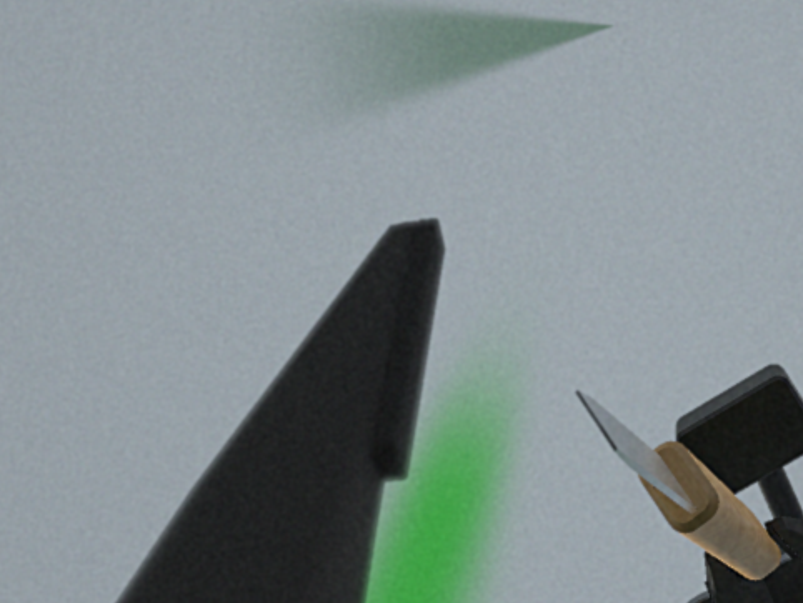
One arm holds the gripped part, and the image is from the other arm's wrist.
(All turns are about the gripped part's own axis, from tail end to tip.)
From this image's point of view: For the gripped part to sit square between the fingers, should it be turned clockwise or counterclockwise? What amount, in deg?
Clockwise, 12°

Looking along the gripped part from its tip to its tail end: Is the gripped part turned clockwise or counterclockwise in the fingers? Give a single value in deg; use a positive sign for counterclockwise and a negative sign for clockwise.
12
